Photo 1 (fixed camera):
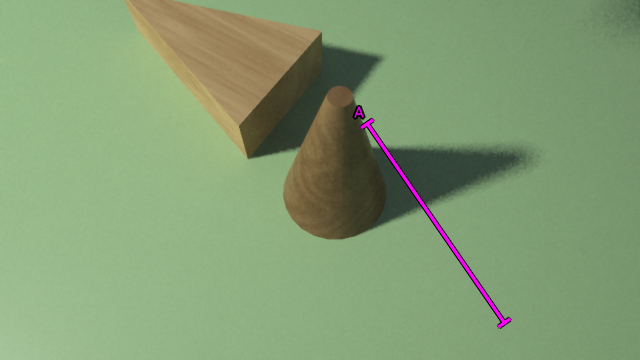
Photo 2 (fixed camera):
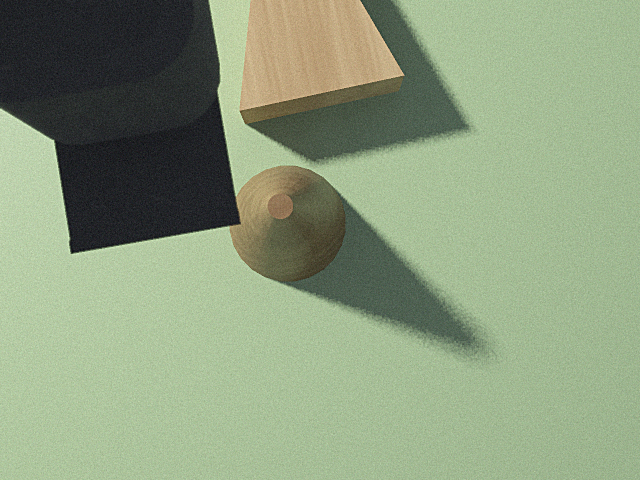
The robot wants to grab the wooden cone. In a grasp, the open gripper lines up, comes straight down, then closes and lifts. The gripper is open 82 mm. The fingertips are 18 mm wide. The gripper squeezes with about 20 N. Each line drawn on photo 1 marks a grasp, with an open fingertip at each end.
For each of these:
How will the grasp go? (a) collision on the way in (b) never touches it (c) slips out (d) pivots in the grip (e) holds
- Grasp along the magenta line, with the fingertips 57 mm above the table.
a
